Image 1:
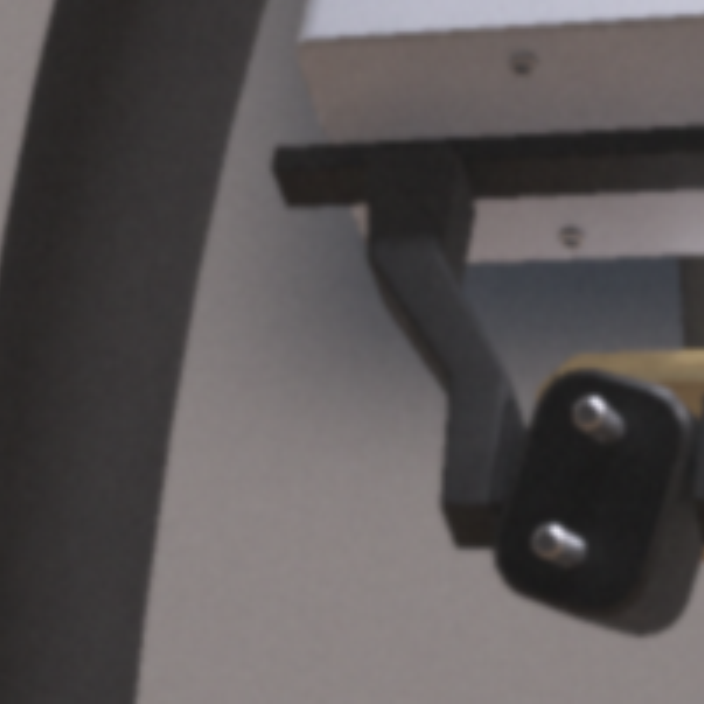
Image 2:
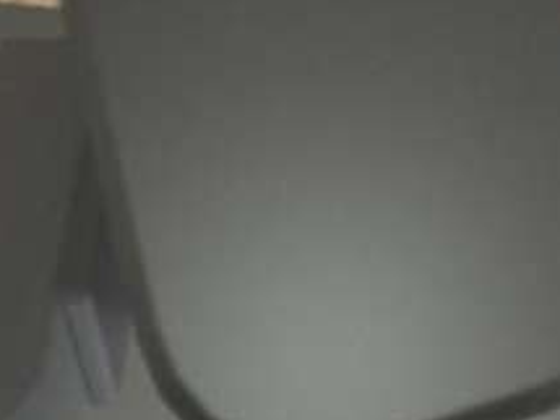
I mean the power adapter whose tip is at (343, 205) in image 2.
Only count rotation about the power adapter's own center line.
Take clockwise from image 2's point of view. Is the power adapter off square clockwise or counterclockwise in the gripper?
Counterclockwise
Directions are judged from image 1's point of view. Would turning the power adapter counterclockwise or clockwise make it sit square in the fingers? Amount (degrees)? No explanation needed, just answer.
Counterclockwise, 17°
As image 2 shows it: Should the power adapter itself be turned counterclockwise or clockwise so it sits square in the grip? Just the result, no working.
Clockwise
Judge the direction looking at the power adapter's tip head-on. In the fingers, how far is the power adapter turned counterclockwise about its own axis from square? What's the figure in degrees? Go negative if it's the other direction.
-17
